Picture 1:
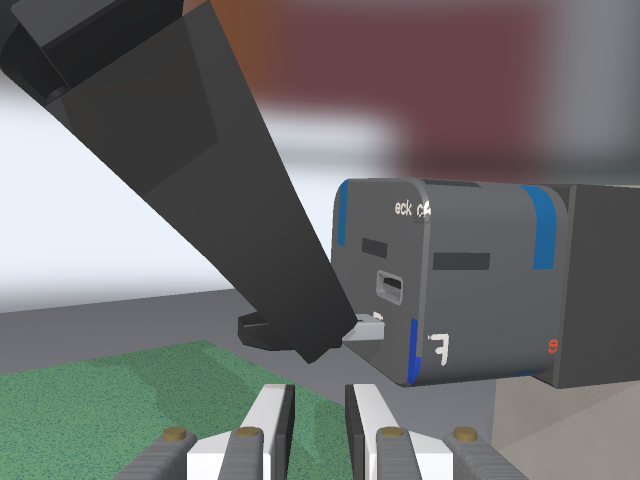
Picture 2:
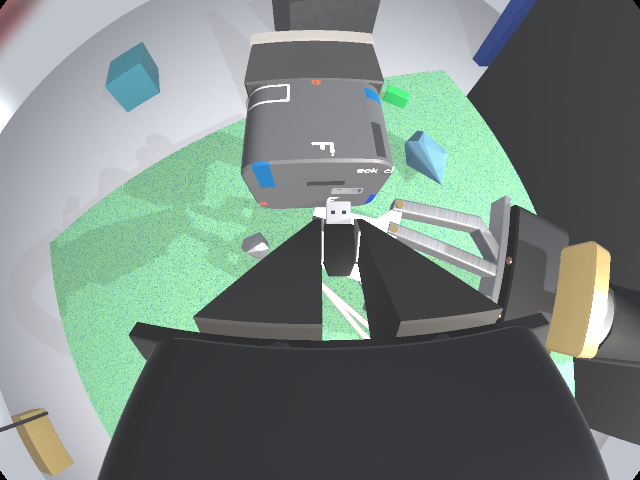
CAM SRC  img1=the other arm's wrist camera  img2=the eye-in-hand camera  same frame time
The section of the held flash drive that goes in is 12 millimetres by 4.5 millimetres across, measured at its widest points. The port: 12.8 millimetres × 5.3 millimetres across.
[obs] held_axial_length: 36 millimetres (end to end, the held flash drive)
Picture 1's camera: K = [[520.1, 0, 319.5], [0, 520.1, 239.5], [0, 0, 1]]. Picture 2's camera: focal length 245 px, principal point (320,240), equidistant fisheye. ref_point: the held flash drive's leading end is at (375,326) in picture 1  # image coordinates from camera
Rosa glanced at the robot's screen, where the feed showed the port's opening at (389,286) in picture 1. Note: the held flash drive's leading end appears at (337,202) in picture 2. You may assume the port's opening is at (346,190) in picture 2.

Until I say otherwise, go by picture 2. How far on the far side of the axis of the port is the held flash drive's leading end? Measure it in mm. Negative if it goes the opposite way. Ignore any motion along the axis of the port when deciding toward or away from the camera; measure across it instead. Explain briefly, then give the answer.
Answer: Picture 2: leading end at (337,202), port at (346,190)
Picture 1: leading end at (375,326), port at (389,286)
Let g be the gap along the axis, d the offset away from picture 2's camera, and s the offset to the right in picture 2
s ≈ -4.7 mm
In picture 2 it looks 5.5 mm out along the axis: 0.93 g + 0.37 d + 0.01 s = 5.5
In picture 1 it looks 10.5 mm across the axis (down is positive): 1.0 d + 0.04 s = 10.5
Solving: g = 1.7 mm, d = 10.7 mm
Final answer: +10.7
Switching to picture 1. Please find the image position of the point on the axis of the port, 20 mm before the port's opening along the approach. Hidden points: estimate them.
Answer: (317,288)
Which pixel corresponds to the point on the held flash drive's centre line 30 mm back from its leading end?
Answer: (265,329)
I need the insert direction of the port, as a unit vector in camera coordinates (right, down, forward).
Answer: [0.94, 0.01, 0.34]
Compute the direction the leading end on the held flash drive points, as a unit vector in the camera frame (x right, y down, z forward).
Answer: [0.96, 0.02, 0.30]
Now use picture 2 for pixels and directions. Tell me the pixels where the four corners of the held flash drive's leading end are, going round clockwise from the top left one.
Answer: (326,201), (350,201), (349,204), (325,204)
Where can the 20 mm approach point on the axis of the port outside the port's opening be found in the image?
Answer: (350,233)
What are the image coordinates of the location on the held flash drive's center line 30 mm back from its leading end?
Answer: (338,262)
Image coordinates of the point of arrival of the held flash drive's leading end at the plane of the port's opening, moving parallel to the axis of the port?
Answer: (337,199)
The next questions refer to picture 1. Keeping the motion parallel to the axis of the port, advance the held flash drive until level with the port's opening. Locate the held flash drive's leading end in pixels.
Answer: (381,326)
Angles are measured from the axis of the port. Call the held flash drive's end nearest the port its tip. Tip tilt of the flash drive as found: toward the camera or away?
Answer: As found, the tip is tilted 3° toward the camera.
